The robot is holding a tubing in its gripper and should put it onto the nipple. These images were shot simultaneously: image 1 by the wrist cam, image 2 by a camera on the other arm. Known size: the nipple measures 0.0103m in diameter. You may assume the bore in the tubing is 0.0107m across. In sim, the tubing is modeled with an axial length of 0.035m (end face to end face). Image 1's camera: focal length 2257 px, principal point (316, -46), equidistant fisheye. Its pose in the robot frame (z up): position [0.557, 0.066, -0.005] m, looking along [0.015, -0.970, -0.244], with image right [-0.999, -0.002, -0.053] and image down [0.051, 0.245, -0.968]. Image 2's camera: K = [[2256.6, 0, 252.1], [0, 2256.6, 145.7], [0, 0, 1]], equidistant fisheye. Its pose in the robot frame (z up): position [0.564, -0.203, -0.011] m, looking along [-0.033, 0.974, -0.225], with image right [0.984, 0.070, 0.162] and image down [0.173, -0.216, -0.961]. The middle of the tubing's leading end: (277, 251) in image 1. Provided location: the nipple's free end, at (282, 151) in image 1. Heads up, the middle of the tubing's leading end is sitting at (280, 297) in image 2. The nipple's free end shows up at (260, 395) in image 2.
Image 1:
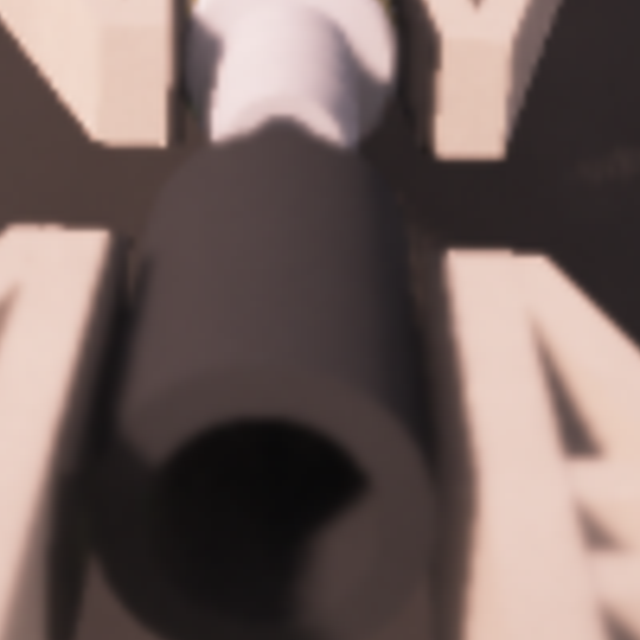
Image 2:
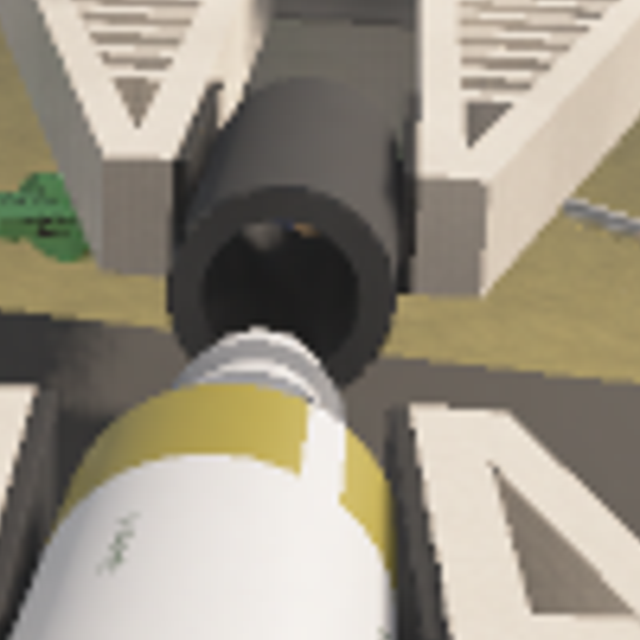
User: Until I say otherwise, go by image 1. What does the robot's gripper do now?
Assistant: It's lined up and straight, so guide it straight on.
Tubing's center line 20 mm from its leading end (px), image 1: (269, 388)
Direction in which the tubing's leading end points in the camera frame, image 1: [0.00, -0.22, 0.97]
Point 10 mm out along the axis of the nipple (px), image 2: (271, 341)
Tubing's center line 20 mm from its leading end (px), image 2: (297, 218)
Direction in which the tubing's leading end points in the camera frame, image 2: [-0.07, 0.24, -0.97]
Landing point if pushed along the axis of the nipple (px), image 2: (260, 395)
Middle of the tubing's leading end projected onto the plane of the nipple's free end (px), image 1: (282, 151)
